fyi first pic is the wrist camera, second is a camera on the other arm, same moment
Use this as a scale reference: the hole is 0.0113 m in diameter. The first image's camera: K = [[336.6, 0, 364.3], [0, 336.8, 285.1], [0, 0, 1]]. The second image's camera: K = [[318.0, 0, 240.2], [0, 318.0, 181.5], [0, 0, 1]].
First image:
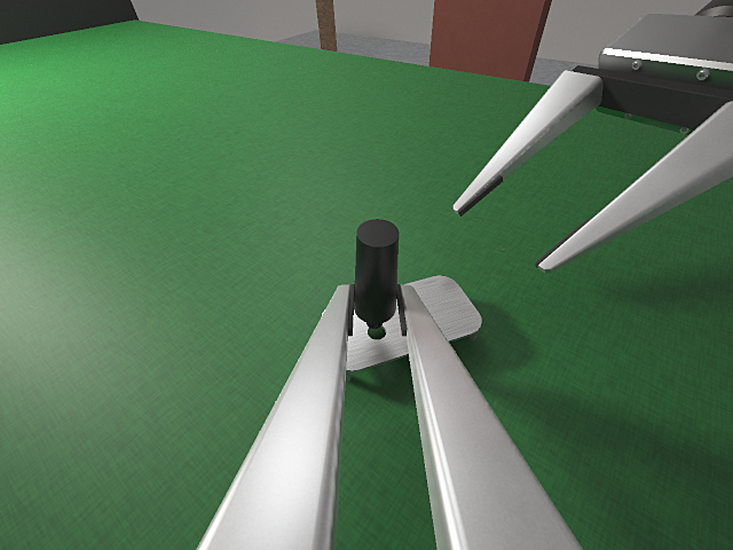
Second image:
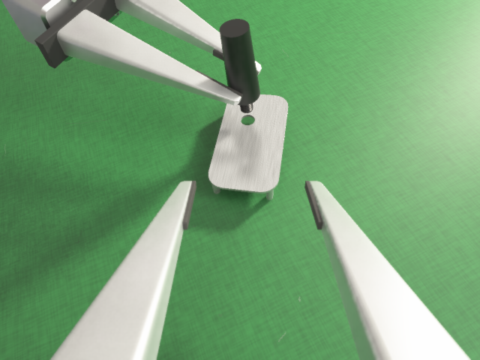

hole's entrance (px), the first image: (376, 331)
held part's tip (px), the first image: (374, 322)
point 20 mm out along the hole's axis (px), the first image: (376, 310)
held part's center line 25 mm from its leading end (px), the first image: (375, 295)
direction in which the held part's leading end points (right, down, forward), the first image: [0.00, 0.65, 0.76]
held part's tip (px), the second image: (246, 108)
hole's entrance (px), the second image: (247, 120)
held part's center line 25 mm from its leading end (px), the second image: (243, 83)
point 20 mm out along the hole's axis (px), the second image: (246, 101)
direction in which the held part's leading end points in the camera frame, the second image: [0.13, 0.52, 0.85]
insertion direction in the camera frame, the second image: [0.07, 0.53, 0.85]
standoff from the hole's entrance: 10.5 mm
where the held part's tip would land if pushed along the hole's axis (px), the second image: (247, 118)
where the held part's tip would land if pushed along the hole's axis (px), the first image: (374, 333)
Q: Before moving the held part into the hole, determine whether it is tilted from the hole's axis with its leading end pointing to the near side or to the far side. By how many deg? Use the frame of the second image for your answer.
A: 1° to the far side
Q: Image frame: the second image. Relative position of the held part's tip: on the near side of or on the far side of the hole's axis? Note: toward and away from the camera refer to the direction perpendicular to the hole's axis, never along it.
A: far side
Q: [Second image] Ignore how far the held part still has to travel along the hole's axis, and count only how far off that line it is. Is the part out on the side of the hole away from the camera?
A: Yes
